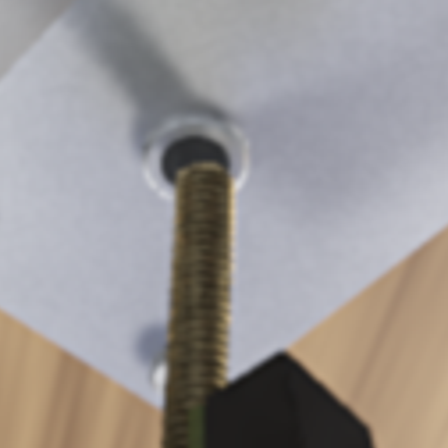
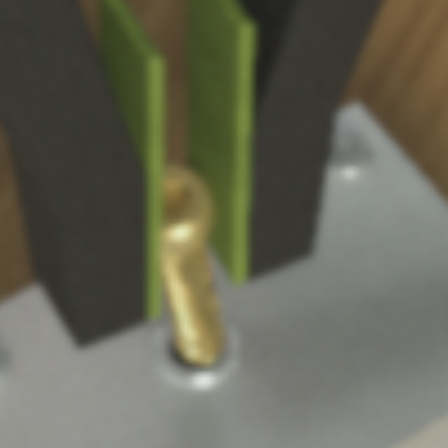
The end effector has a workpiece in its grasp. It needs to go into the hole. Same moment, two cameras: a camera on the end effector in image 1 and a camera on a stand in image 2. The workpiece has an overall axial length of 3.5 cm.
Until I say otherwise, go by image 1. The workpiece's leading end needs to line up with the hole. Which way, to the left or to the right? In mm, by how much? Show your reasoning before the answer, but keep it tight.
Tip at [205, 182], hole at [195, 164]
Gap along the axis ≈ 1.8 mm
Pushed straight in, it lands at [205, 169]
Its miss has a component of 10.6 px to the right
Scale that way ≈ 12.21 px/mm
Offset = 10.6 / 12.21 = 0.9 mm
Final answer: 0.9 mm left
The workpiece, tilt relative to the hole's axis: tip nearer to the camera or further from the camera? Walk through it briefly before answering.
If it were straight, the workpiece would be seen about 38° from end-on
It's seen about 49° from end-on
Its back end leans 49 - 38 = 11° further from the camera, so its tip points nearer to the camera
Final answer: nearer
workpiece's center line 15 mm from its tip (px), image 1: [198, 333]
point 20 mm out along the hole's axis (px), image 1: [191, 332]
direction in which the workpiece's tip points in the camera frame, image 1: [0.04, -0.87, 0.50]
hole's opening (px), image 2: [195, 345]
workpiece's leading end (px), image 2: [201, 340]
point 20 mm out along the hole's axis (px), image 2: [190, 232]
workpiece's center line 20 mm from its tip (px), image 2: [183, 262]
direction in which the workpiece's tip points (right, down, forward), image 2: [0.10, 0.49, 0.87]
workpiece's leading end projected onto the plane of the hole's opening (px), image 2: [202, 350]
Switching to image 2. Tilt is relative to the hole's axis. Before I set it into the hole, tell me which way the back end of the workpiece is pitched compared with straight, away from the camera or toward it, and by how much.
Toward the camera by 11°
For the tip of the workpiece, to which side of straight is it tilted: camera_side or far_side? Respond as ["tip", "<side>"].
["tip", "far_side"]
